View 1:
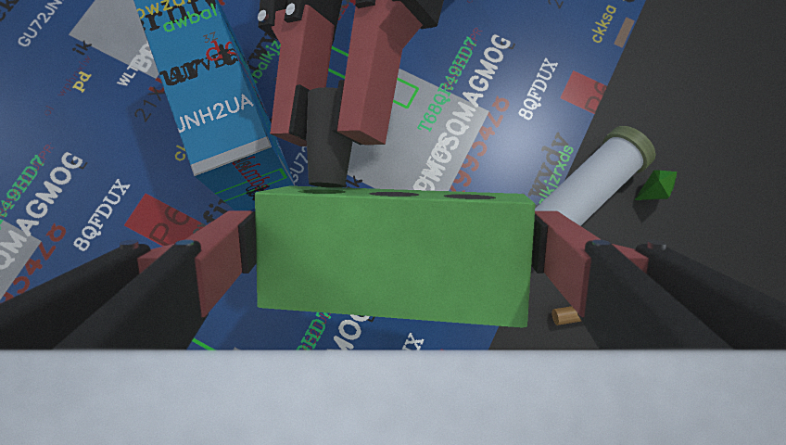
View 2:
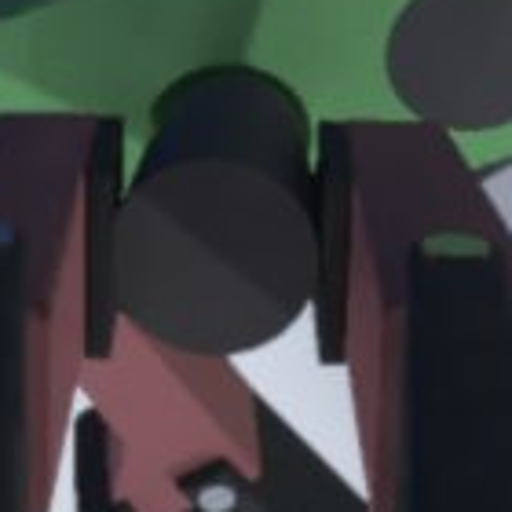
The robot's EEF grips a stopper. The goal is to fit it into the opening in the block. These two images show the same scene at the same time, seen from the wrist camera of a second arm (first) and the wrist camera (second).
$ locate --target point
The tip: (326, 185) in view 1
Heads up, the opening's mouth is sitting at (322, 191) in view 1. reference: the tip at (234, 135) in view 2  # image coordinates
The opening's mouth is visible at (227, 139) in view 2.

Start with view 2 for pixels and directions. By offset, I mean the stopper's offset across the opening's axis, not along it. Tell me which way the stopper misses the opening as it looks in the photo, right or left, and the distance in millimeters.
Right, 0.8 millimeters
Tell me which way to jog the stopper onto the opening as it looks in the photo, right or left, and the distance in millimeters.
Left, 0.8 millimeters
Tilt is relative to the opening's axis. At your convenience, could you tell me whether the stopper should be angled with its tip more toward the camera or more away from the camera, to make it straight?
Toward
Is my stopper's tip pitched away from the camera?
Yes.
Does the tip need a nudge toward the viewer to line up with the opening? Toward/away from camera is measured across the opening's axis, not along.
No
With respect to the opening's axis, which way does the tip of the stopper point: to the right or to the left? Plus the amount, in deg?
Right, 4°
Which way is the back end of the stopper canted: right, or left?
It's canted left.
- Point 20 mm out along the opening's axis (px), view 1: (322, 136)
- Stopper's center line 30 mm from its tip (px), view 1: (331, 105)
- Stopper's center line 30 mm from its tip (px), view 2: (215, 244)
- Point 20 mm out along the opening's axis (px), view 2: (231, 245)
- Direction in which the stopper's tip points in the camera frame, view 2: [0.09, -0.34, 0.94]
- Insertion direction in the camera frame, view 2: [0.01, -0.52, 0.85]
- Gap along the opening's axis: 2.3 mm
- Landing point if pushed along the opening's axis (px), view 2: (234, 124)
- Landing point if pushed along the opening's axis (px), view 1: (326, 191)
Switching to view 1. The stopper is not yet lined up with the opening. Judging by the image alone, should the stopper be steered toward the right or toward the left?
Toward the left
